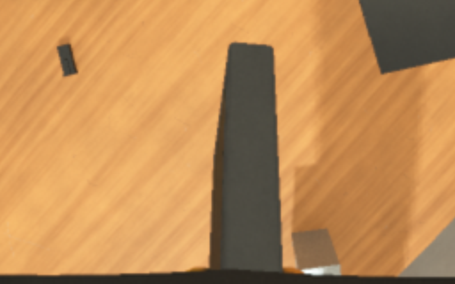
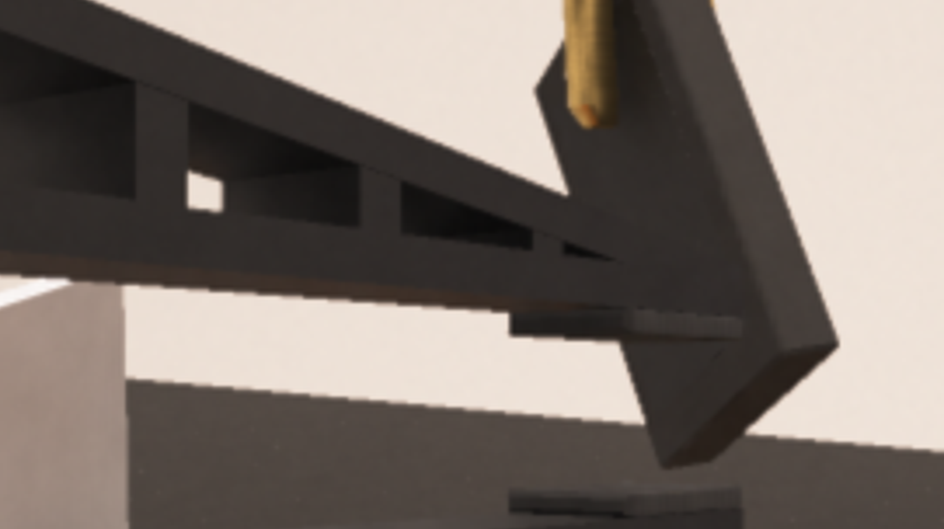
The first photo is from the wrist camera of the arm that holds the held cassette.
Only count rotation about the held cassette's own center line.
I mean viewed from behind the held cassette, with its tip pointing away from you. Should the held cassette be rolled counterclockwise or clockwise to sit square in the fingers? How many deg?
counterclockwise, 7°
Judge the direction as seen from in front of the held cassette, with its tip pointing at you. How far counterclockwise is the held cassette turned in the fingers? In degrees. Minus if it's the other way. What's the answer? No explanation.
7
